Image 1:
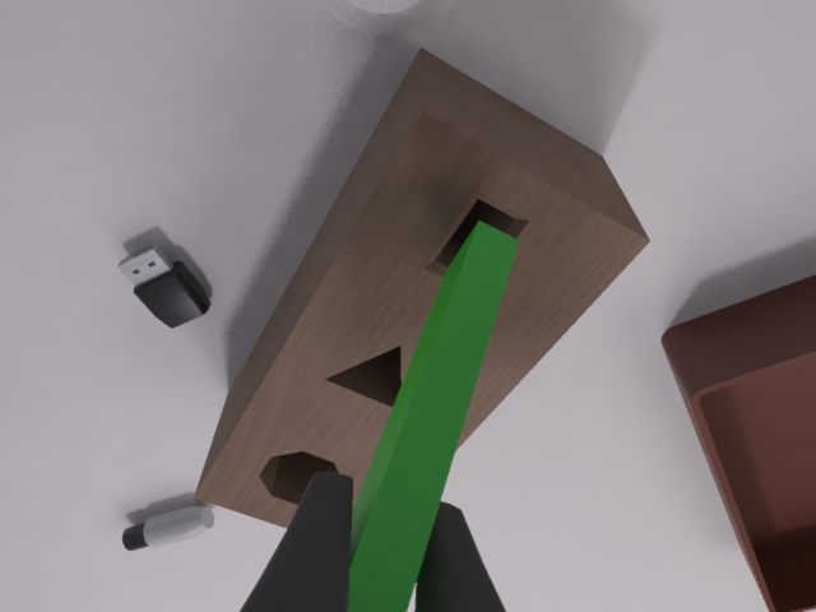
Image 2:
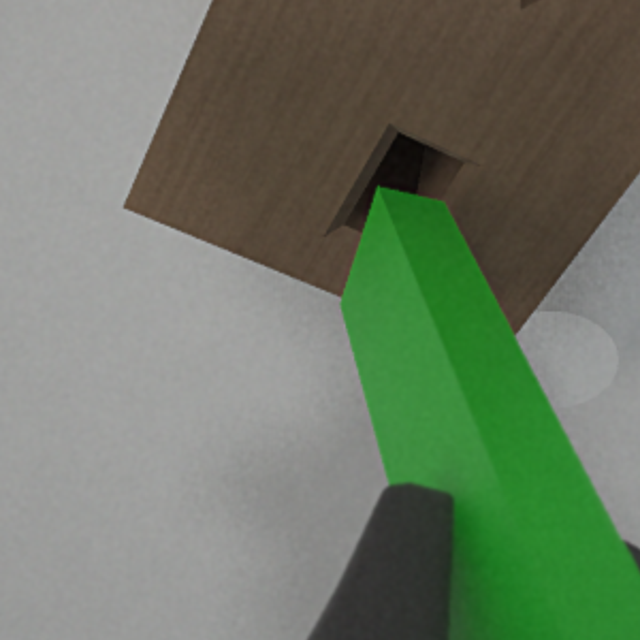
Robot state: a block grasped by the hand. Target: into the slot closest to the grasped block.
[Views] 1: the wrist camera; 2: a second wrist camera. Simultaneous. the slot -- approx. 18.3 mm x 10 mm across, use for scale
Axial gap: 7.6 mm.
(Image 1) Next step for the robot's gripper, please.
Swing the block's back end 19° right and 9° to the near side, pivoting on its tip. Roll it 7° clockwise, as seen from its back end. Move the block 1.2 mm left and 2.1 mm to the far side. Then slide it straight in.

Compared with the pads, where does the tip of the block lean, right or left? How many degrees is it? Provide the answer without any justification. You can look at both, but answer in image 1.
11° right
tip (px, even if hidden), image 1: (481, 253)
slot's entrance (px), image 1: (475, 244)
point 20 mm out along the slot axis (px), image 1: (482, 296)
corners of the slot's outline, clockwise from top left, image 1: (479, 202), (517, 223), (471, 283), (434, 265)
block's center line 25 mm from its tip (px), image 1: (451, 342)
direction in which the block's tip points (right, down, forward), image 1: [0.31, -0.73, 0.61]
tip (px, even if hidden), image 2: (390, 250)
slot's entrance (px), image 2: (401, 203)
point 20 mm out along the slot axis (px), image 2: (383, 300)
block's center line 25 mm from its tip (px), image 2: (426, 344)
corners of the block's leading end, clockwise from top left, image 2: (381, 191), (435, 203), (399, 307), (346, 297)
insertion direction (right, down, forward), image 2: [0.02, -0.60, 0.80]
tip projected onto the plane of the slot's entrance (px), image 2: (397, 216)
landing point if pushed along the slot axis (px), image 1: (479, 235)
